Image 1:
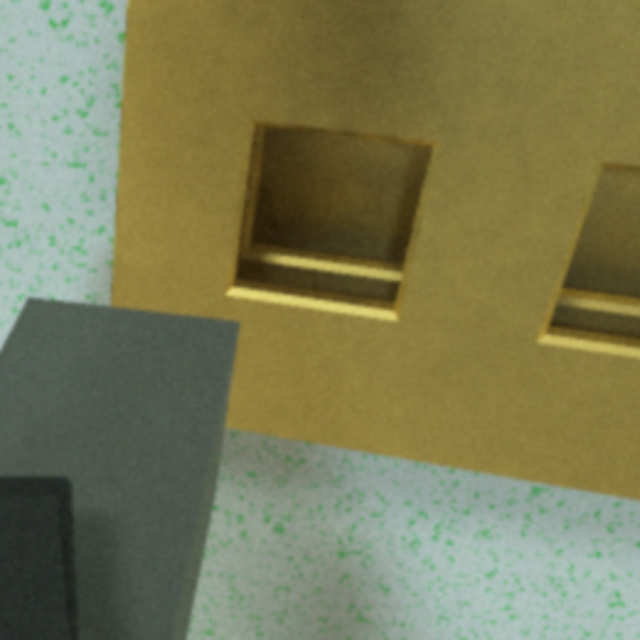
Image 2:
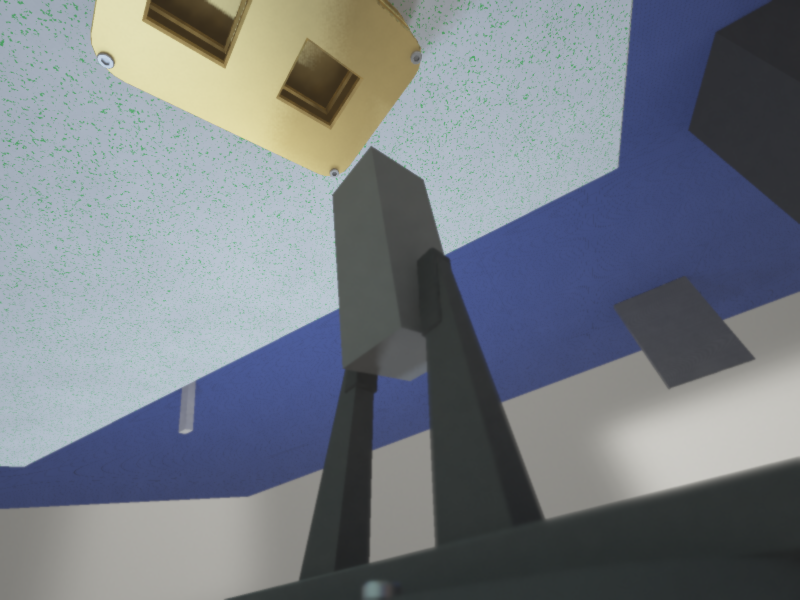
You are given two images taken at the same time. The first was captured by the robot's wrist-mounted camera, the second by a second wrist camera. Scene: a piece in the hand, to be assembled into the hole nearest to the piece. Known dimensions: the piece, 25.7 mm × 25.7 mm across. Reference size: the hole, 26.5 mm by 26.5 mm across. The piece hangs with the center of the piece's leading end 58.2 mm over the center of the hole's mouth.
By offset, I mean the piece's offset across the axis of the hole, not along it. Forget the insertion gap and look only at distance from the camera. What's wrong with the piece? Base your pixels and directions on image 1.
Too far from the camera.
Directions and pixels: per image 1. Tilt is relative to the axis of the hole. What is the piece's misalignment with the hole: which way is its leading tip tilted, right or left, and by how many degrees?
Left, 4 degrees
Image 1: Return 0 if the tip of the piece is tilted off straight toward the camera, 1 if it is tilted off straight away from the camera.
1
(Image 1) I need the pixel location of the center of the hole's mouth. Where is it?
(325, 223)
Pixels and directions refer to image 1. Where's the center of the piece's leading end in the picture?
(125, 404)
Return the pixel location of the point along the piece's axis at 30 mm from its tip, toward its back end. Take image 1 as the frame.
(79, 539)
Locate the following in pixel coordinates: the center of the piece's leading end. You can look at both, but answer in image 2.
(377, 187)
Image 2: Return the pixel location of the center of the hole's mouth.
(320, 88)
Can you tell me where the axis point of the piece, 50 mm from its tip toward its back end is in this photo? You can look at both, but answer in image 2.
(395, 290)
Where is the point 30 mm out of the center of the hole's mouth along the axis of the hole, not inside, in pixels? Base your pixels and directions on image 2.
(329, 125)
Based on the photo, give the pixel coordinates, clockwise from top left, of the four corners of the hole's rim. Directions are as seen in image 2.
(307, 41), (360, 79), (330, 127), (278, 97)
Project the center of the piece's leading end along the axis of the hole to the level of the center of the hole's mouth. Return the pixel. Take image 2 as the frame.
(352, 108)
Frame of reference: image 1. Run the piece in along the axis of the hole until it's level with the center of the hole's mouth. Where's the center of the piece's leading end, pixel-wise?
(217, 211)
